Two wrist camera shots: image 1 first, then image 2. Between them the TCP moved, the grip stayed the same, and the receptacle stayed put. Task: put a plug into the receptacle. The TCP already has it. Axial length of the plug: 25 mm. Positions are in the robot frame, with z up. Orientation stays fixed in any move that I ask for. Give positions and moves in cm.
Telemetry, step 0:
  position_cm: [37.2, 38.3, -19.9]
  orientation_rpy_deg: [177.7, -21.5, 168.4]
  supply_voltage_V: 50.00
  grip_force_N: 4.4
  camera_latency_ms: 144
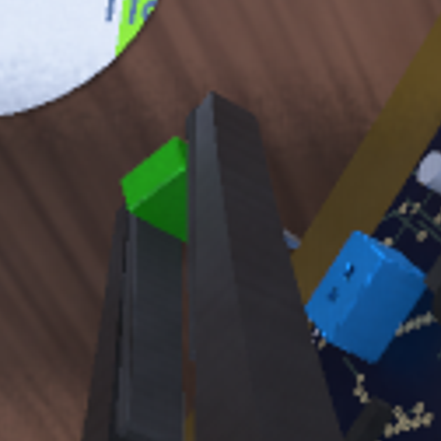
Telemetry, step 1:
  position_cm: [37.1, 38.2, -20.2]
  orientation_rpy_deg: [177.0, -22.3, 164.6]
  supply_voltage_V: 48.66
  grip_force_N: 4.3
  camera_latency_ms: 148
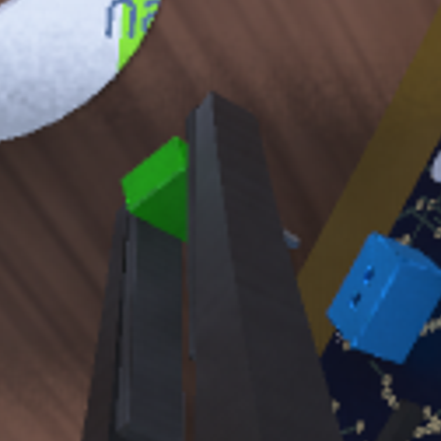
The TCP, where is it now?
[37.1, 38.2, -20.2]
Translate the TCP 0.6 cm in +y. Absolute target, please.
[37.1, 38.8, -20.2]
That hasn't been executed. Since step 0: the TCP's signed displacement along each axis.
[-0.1, -0.1, -0.3]
